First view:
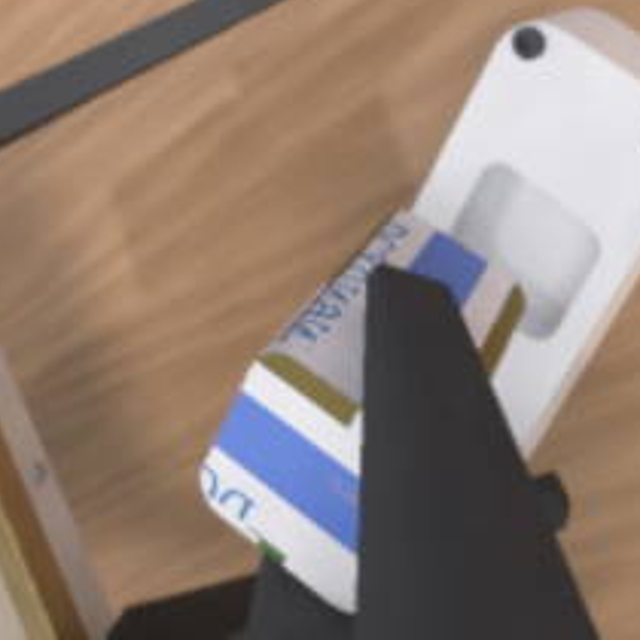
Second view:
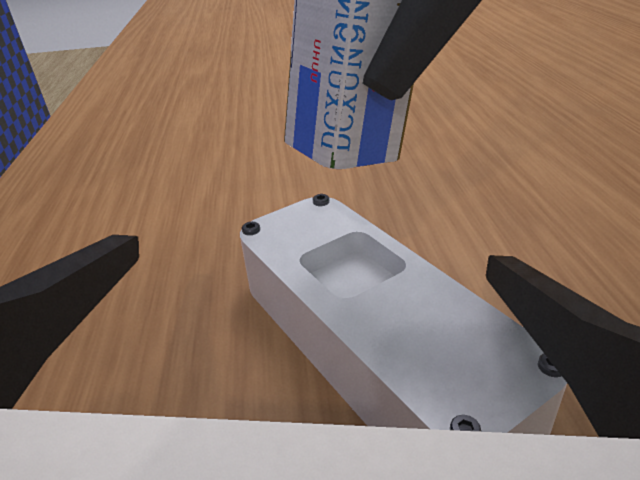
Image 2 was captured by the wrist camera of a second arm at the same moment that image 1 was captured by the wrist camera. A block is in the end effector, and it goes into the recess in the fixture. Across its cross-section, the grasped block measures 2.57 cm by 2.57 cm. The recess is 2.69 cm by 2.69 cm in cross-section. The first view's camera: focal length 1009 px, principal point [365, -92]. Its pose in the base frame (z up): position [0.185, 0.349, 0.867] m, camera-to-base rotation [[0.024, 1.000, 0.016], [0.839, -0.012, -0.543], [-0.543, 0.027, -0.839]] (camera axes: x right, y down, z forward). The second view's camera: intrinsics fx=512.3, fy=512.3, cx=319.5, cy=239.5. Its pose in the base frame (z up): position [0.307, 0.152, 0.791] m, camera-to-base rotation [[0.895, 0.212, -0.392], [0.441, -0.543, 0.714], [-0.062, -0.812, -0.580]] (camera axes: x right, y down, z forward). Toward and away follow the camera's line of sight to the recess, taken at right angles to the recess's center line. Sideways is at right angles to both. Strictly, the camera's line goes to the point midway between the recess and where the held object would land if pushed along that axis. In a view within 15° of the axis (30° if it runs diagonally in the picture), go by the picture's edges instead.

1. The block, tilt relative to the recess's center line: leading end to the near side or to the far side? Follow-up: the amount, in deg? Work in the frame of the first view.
Far side, 4.4 degrees

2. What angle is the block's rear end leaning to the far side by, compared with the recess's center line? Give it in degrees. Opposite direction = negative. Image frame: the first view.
-4.4

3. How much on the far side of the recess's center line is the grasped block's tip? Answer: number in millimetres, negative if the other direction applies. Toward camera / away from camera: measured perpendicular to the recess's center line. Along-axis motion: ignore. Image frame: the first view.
-3

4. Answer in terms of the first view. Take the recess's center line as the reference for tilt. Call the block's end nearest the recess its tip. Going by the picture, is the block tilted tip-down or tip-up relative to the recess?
tip-up

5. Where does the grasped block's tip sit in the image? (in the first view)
[428, 307]

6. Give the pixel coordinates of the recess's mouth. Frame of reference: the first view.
[517, 250]

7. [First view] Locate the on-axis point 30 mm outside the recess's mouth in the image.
[442, 306]

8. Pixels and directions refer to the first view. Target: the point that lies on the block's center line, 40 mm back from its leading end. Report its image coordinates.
[323, 467]

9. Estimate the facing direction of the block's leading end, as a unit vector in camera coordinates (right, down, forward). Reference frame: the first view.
[0.38, -0.12, 0.92]

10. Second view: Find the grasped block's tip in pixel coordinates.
[341, 149]

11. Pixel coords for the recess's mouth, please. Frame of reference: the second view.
[351, 262]

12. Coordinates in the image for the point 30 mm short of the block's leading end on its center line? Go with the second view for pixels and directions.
[356, 34]

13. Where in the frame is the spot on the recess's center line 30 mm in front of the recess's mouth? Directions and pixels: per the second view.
[349, 178]

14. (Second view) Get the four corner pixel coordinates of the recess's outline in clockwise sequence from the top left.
[293, 258], [359, 228], [412, 266], [342, 302]

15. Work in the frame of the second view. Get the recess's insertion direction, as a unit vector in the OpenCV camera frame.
[0.06, 0.81, 0.58]

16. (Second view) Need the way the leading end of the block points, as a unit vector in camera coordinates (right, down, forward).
[-0.11, 0.87, 0.48]

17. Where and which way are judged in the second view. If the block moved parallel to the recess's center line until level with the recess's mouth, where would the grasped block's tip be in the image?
[345, 256]

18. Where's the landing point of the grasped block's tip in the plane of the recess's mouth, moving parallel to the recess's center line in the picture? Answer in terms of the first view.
[525, 236]

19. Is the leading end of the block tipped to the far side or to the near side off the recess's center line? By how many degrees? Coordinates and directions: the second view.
Near side, 7.2 degrees

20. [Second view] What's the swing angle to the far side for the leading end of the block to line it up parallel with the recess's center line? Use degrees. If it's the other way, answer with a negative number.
+7.2
